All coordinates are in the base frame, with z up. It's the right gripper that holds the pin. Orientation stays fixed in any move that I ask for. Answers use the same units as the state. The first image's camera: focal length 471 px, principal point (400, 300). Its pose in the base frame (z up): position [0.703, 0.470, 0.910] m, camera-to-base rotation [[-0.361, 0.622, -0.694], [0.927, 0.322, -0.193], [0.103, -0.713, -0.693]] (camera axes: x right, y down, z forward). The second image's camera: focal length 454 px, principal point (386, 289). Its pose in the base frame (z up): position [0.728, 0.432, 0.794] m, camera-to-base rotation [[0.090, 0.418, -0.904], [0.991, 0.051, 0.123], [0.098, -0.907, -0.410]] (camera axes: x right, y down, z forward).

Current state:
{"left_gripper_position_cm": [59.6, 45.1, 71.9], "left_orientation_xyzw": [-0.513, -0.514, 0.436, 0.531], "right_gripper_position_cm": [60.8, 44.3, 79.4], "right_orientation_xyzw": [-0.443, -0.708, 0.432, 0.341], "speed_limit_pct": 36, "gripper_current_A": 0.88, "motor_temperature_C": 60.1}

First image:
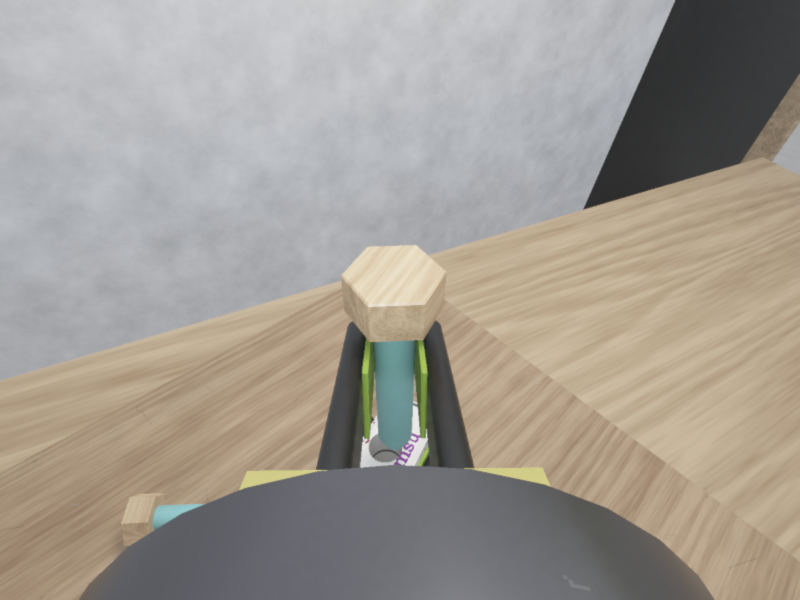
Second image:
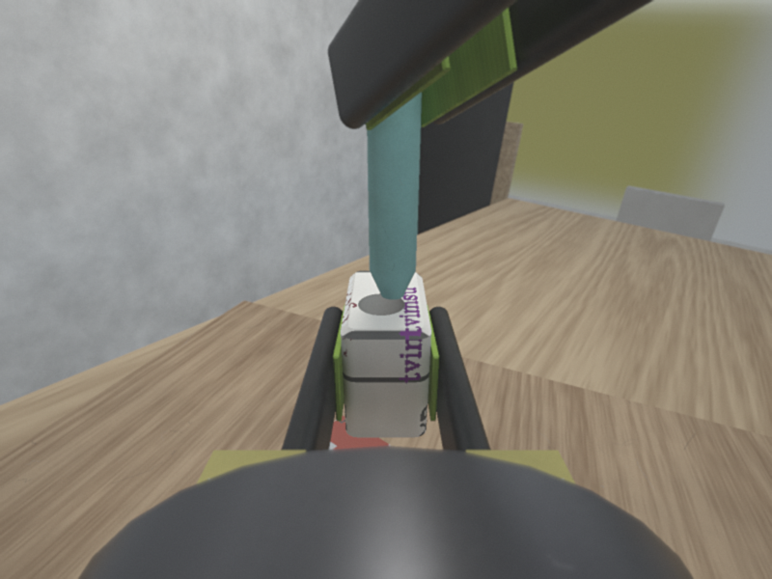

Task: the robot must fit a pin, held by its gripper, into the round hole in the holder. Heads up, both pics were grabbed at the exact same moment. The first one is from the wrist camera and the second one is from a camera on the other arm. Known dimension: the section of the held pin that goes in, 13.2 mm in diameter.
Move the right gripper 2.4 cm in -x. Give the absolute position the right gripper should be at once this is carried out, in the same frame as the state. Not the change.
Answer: [58.4, 44.3, 79.4]
